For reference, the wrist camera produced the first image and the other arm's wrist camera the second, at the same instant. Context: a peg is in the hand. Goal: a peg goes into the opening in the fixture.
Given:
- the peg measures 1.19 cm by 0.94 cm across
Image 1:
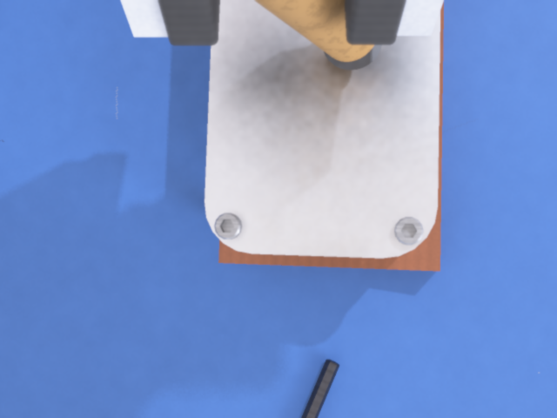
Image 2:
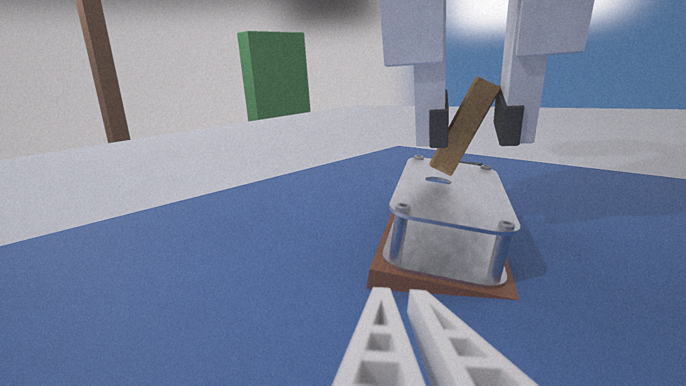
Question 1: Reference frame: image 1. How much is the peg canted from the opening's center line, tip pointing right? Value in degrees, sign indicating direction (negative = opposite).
+18.0
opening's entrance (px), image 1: [352, 40]
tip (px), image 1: [351, 32]
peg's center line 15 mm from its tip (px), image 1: [319, 4]
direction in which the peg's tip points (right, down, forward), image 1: [0.47, 0.06, 0.88]
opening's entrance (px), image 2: [438, 180]
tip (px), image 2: [440, 169]
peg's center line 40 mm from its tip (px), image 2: [484, 89]
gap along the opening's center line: 5.3 mm
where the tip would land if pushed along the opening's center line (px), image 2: [438, 180]
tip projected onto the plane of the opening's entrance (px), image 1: [352, 41]
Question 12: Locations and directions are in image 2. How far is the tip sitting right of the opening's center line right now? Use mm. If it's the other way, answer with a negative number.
-0.1
